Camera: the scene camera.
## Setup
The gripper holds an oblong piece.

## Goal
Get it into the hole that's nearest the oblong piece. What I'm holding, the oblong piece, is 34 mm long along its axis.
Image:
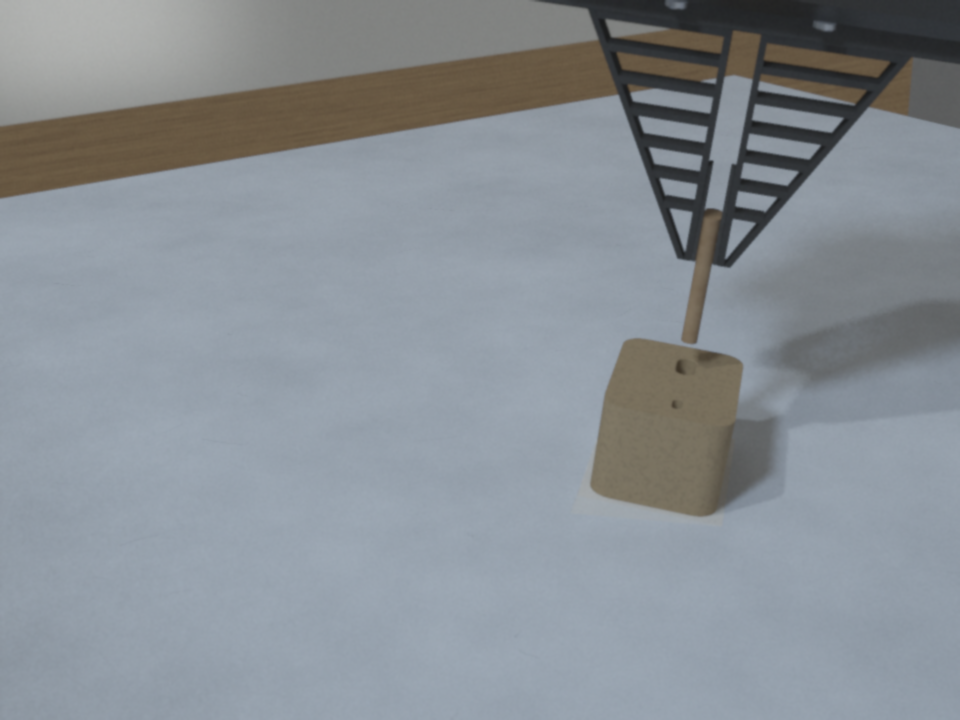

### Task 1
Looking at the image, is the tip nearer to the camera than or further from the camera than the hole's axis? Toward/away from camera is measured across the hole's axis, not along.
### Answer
Further
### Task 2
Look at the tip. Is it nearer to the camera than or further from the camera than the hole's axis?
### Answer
Further
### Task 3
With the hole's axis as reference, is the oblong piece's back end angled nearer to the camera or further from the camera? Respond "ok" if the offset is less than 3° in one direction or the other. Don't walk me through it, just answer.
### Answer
ok
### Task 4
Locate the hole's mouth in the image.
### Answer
(686, 366)
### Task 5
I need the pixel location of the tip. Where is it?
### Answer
(689, 336)
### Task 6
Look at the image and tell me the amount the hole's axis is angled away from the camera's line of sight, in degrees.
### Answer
66°
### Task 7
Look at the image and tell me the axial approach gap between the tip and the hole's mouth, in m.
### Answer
0.0078 m
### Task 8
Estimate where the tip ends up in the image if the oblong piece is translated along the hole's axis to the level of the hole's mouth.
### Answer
(684, 363)
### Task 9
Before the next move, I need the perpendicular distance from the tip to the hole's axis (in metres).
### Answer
0.0020 m
